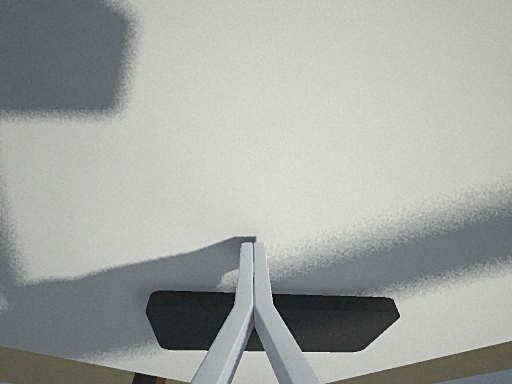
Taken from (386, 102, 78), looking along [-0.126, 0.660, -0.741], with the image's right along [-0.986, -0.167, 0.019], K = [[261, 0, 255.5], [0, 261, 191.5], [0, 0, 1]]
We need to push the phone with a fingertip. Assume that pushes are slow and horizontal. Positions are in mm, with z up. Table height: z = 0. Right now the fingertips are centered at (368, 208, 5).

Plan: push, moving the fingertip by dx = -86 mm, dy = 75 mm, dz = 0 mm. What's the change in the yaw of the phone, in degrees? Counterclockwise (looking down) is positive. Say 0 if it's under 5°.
-24
